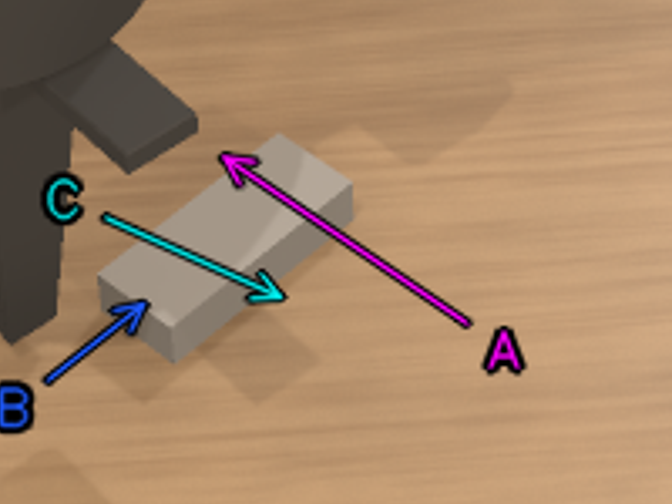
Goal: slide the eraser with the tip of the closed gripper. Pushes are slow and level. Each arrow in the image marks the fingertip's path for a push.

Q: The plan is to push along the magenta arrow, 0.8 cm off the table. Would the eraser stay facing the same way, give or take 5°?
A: No.
